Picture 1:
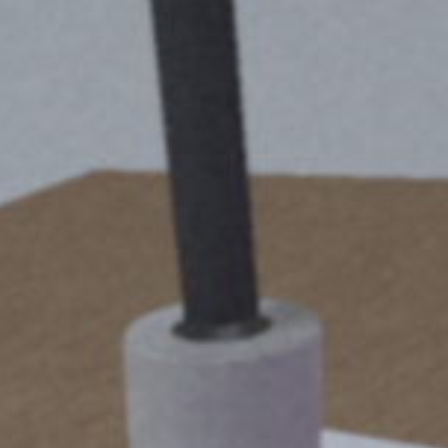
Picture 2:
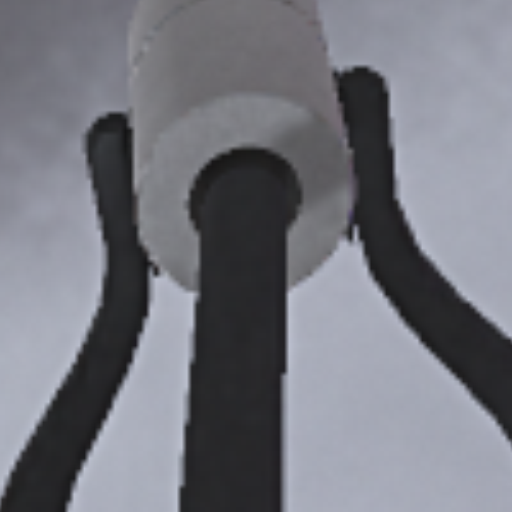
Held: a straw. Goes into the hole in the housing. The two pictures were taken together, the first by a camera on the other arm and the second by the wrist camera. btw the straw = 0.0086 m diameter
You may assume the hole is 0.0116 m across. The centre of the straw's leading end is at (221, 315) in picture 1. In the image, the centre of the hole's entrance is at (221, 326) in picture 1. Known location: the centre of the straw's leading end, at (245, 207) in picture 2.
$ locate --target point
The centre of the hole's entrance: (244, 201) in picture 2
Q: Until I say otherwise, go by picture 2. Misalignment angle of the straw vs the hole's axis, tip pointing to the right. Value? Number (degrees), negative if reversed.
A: 3.9

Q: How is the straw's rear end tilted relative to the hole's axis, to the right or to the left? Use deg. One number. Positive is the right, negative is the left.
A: -3.9
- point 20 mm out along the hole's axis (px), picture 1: (216, 144)
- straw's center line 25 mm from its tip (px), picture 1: (199, 82)
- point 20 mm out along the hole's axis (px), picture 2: (254, 281)
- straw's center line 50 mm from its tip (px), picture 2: (234, 431)
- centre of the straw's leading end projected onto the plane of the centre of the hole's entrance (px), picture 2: (245, 202)
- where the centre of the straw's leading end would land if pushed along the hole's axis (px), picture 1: (221, 326)
